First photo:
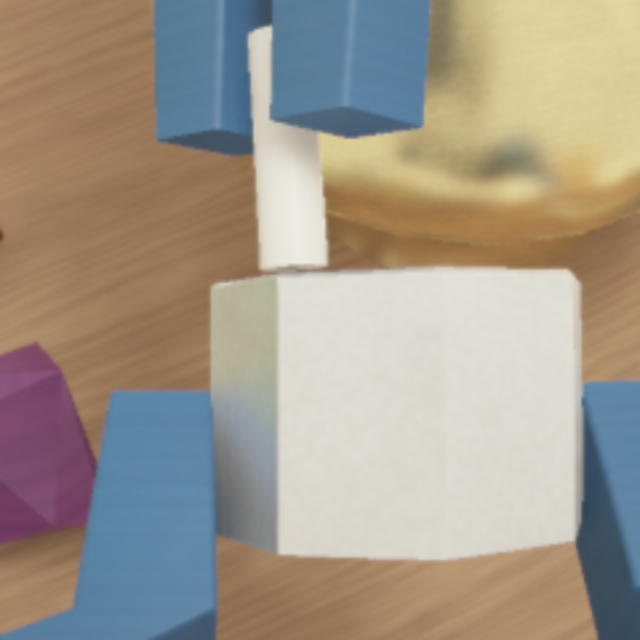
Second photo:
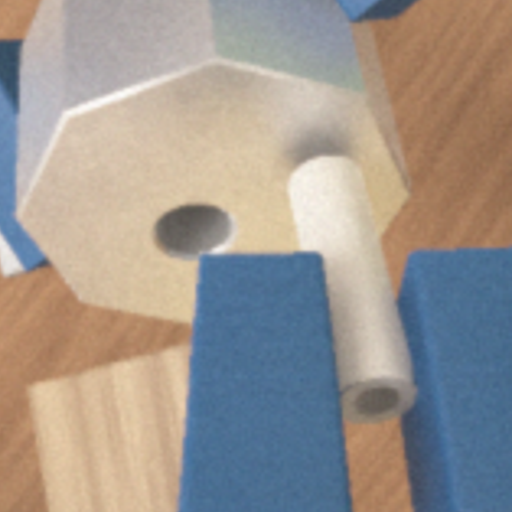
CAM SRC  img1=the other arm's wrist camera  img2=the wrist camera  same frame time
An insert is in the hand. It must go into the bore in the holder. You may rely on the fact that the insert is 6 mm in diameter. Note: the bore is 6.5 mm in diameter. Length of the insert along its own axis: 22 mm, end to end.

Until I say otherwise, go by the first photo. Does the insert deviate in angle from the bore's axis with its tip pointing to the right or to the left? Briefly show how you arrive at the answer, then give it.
Tip at [294, 267]
10 mm back along its center line: [287, 158]
If it were straight, that would be at [292, 157]
The difference has a component of 4.7 px to the left
At about 10.92 px/mm, that's 4.7 / 10.92 = 0.4 mm
Its rear end leans asin(0.4 / 10) = 2° that way, so its tip points to the right
Answer: right
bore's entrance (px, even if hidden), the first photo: [434, 283]
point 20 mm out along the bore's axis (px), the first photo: [426, 64]
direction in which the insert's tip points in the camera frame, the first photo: [0.04, 0.98, -0.18]
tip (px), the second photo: [325, 182]
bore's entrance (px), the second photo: [194, 232]
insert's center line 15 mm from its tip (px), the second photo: [359, 326]
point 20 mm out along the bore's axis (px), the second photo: [211, 429]
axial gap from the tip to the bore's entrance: 1.7 mm
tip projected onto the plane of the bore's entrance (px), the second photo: [322, 167]
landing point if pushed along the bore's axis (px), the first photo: [294, 286]
